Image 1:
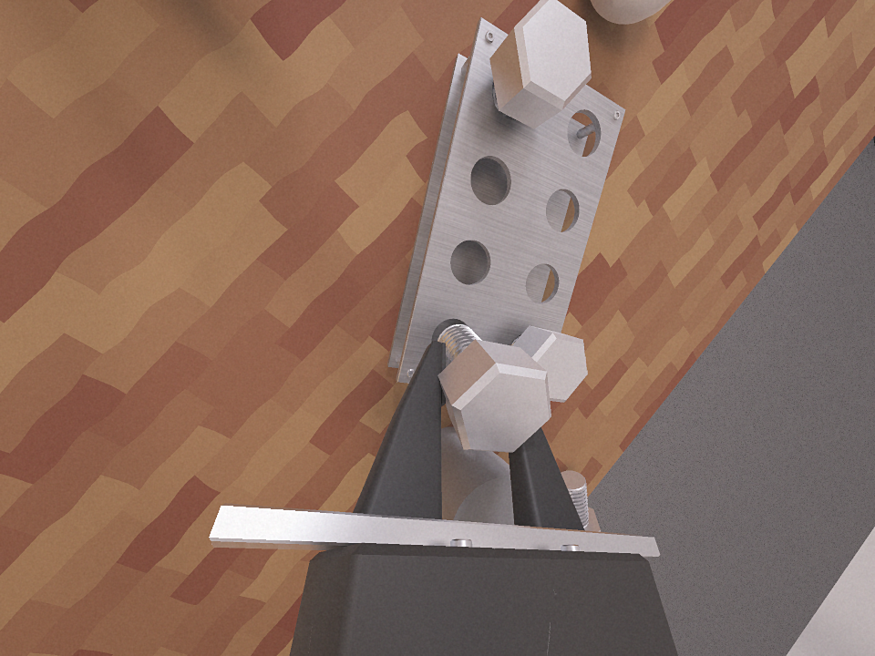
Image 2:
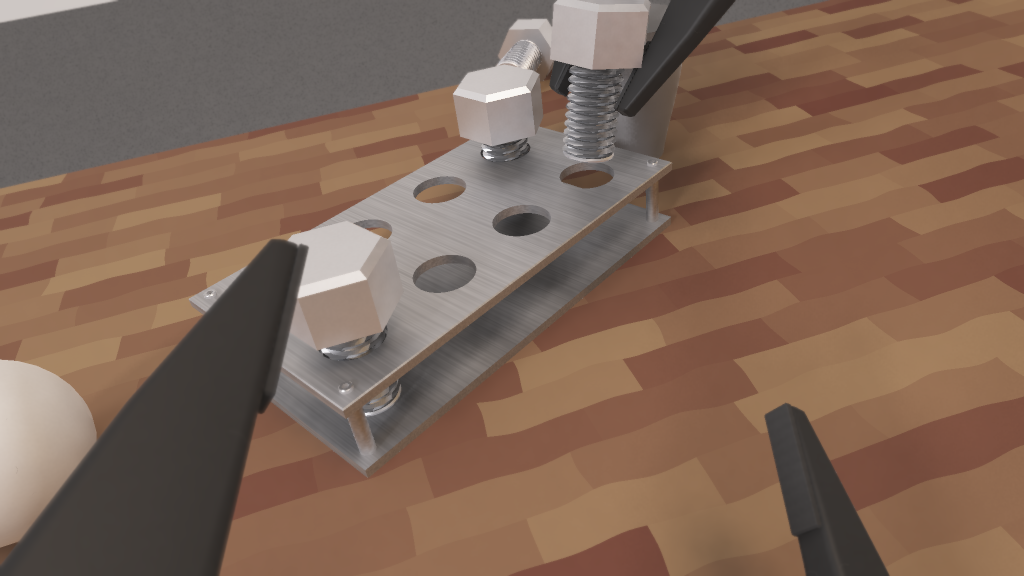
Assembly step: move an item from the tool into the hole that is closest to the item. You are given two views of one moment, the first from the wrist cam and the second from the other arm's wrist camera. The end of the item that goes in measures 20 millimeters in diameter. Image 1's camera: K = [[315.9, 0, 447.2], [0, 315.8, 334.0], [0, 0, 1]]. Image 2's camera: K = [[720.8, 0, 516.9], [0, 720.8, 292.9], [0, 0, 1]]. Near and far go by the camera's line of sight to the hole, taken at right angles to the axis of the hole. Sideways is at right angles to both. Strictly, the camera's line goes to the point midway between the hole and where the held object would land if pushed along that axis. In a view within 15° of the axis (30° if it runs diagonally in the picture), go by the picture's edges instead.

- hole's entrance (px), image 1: (452, 339)
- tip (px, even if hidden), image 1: (456, 343)
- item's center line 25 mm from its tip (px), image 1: (474, 368)
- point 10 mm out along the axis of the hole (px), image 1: (459, 344)
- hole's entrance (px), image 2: (586, 174)
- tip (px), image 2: (588, 154)
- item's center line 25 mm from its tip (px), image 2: (594, 87)
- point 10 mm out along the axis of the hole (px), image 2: (585, 151)
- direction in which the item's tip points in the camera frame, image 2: [-0.05, 0.86, 0.51]
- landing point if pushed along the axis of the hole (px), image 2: (589, 175)
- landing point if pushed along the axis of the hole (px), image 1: (449, 339)

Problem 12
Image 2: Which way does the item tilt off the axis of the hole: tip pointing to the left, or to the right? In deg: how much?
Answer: left, 9 degrees

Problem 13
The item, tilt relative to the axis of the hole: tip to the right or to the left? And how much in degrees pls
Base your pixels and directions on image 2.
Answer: left, 9 degrees

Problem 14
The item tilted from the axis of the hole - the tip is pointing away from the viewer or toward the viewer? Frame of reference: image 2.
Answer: toward

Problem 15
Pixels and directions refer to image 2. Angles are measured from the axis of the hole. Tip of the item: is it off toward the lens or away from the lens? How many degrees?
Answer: Toward the lens, 7°
